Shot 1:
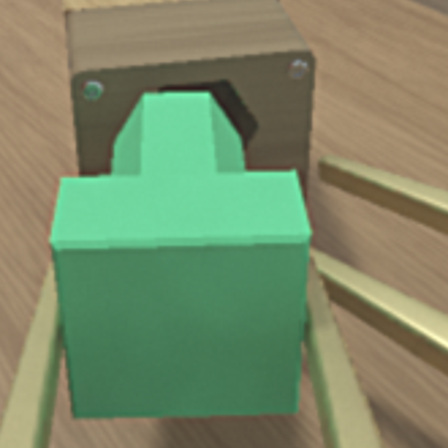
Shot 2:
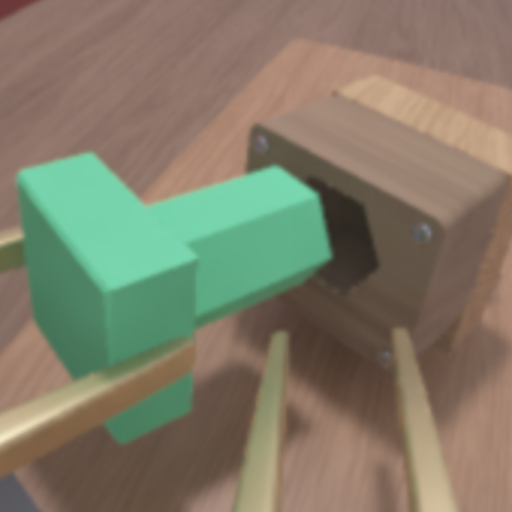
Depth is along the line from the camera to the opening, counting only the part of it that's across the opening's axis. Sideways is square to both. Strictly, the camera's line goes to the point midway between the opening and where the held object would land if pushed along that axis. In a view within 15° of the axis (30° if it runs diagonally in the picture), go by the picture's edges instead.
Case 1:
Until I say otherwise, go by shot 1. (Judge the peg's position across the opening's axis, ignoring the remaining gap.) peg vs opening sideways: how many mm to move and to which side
5.2 mm, right
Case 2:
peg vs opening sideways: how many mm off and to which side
5.2 mm, left
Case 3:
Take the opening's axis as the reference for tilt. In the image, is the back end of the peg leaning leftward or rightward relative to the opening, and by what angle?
Leftward, 7.6°
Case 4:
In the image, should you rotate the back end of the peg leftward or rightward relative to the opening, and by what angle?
Rightward, 7.6°
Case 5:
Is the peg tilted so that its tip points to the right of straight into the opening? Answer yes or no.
yes
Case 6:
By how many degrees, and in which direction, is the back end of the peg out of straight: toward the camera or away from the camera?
2.3°, toward the camera
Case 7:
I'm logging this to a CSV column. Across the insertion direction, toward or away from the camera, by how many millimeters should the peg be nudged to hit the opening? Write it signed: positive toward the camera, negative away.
-6.0
